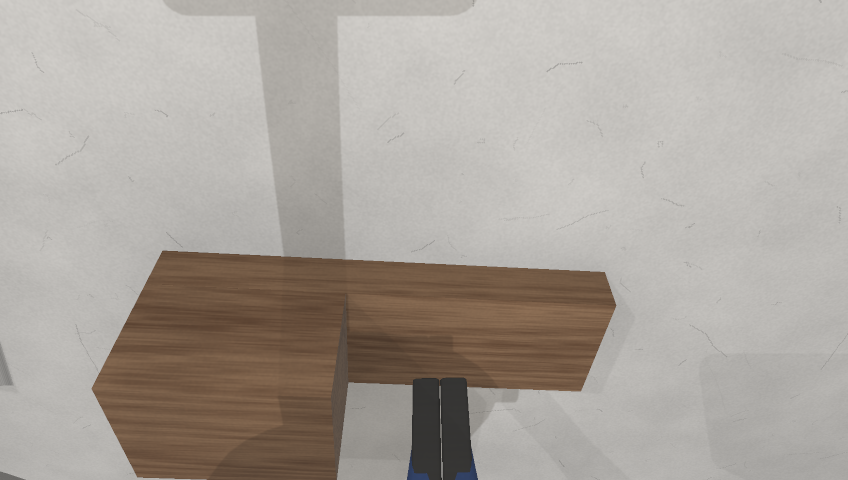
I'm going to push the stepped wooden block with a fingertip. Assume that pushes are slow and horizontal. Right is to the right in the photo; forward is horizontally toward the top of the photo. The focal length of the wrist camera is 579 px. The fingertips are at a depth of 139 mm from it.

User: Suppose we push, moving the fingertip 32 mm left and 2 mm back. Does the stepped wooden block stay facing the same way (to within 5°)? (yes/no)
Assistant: yes

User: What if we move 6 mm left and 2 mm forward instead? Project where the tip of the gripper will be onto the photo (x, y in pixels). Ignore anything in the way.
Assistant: [413, 384]
